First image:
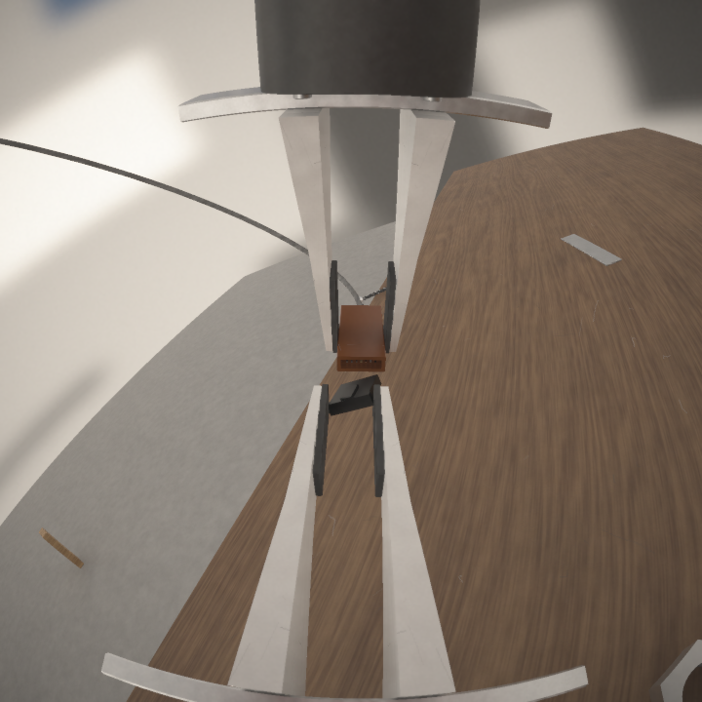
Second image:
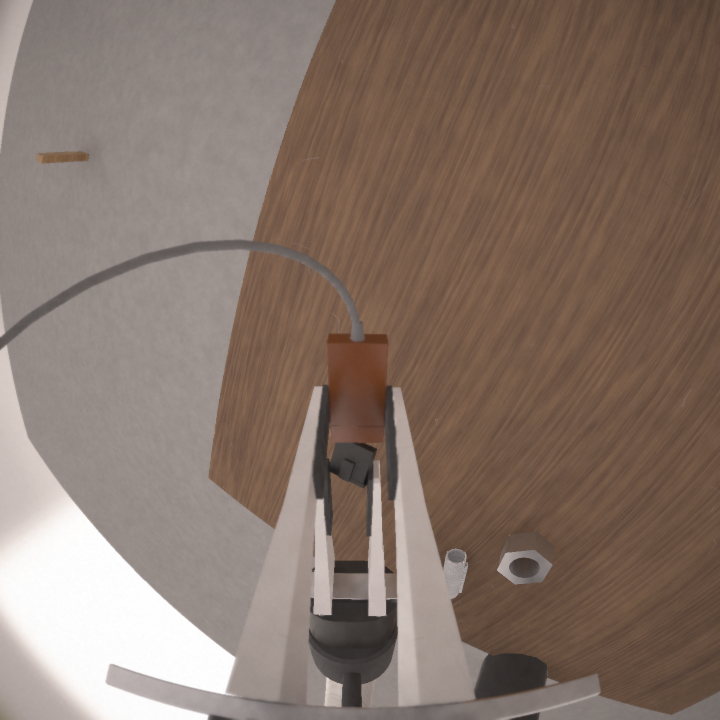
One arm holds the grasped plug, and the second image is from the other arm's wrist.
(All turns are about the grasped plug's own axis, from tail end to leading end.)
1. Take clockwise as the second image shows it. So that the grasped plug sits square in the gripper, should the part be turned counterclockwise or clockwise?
counterclockwise
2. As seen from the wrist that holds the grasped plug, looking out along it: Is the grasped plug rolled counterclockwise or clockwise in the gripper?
counterclockwise
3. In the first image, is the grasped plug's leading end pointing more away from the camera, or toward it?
away
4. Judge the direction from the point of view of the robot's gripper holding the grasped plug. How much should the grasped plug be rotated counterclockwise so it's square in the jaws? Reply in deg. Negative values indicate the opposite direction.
-25
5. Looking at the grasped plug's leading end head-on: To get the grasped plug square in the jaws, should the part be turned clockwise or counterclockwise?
counterclockwise
